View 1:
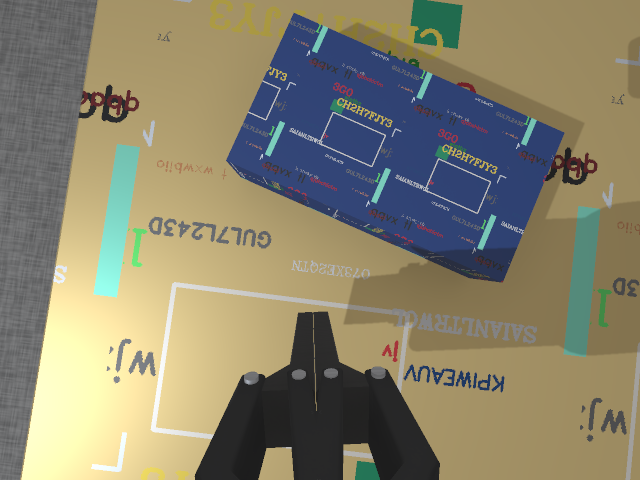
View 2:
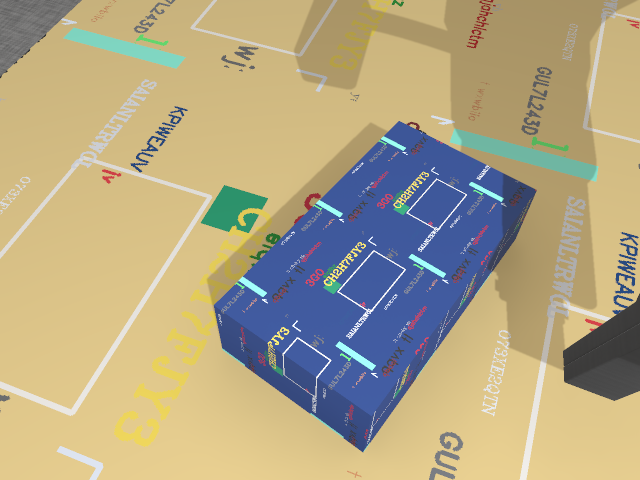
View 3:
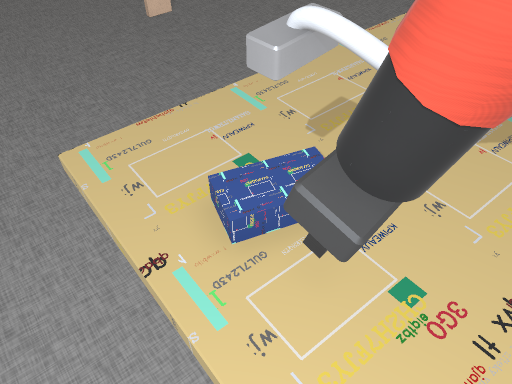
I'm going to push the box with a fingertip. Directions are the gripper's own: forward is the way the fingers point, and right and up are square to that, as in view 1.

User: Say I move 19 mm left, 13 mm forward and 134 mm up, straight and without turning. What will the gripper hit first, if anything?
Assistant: Nothing

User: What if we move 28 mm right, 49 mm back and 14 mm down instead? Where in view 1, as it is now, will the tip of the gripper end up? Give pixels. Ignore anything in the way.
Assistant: (398, 441)

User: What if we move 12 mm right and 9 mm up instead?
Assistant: (339, 314)

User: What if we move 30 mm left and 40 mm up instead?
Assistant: (239, 251)

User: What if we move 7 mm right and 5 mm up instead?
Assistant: (329, 324)

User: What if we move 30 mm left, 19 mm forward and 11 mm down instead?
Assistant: (254, 336)

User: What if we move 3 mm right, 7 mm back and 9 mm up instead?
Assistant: (319, 323)
